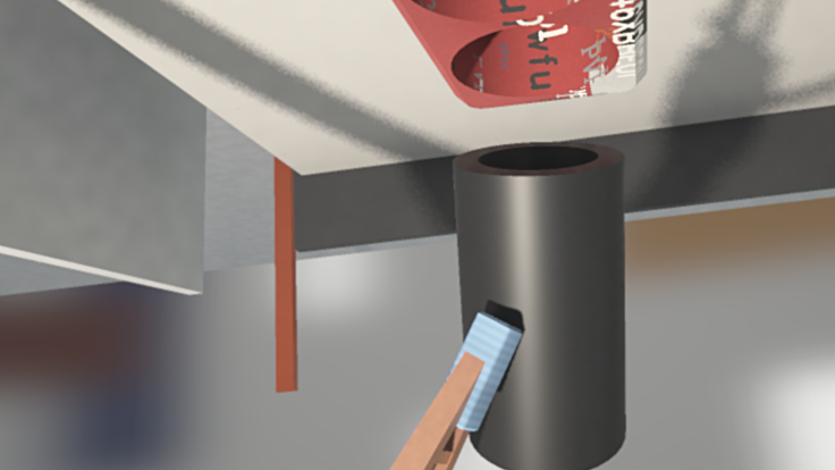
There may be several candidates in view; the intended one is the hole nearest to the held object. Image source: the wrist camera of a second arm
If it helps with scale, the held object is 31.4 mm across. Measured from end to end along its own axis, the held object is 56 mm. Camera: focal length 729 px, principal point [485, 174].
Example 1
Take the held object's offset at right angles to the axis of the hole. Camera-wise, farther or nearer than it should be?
Farther
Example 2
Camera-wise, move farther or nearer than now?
Nearer
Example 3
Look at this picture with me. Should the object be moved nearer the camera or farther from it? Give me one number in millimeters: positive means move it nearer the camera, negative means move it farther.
+1 mm
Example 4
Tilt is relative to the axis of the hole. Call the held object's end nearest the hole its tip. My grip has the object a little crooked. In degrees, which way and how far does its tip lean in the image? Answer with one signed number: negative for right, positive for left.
-2°
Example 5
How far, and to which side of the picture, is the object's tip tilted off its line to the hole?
2° to the right
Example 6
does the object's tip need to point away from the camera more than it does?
yes
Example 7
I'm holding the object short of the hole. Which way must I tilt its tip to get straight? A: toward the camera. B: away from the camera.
B
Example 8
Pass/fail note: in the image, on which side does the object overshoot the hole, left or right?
Left
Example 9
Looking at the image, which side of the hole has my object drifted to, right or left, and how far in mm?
Left, 1 mm
